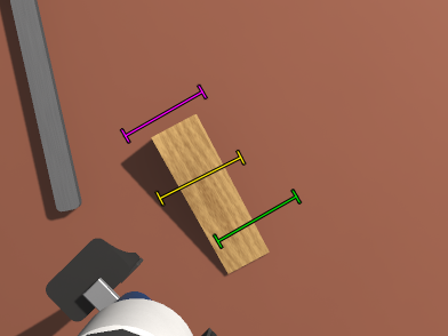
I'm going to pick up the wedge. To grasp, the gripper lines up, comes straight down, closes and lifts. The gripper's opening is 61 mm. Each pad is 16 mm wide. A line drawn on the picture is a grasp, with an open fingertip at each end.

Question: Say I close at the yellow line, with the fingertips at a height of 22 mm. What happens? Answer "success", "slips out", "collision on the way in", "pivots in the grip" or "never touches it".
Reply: never touches it
